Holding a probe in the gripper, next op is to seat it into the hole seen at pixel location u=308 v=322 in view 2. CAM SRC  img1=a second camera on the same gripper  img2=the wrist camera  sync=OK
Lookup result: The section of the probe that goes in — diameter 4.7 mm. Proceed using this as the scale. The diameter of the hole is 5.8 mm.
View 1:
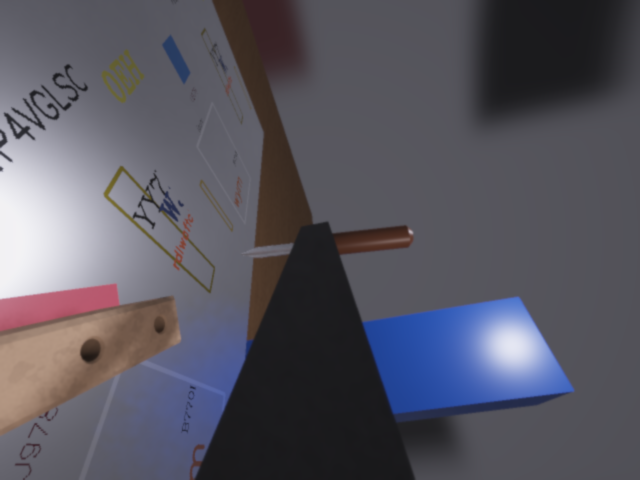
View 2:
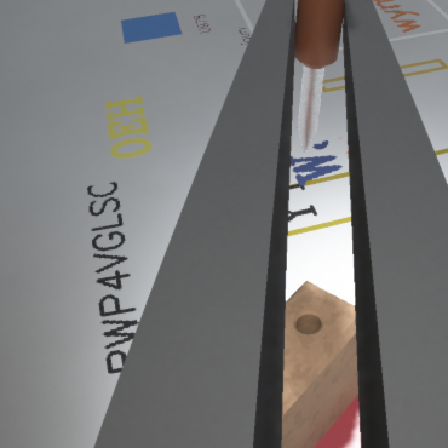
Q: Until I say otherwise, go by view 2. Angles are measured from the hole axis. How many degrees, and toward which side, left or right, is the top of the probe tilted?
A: 6 degrees, right
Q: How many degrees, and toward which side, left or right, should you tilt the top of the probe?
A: 6 degrees, left
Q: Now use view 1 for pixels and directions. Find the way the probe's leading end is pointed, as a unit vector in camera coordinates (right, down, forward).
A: [-0.99, 0.11, 0.05]
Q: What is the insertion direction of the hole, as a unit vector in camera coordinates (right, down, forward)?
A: [-0.98, 0.19, 0.10]
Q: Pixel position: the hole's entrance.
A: (161, 324)
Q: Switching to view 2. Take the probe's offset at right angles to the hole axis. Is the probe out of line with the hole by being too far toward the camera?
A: No
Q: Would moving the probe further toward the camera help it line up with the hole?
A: Yes
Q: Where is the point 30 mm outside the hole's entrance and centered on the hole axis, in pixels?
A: (306, 231)
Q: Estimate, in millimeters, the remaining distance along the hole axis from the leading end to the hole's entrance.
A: 23 mm
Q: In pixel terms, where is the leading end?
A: (304, 151)
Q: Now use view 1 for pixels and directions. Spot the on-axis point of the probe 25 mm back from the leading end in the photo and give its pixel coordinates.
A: (296, 248)
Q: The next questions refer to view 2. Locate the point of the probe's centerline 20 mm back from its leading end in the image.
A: (312, 82)
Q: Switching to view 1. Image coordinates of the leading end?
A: (241, 254)
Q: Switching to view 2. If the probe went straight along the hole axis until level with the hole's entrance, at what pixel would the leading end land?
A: (306, 217)
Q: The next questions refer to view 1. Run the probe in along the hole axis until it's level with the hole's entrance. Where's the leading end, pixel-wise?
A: (194, 263)
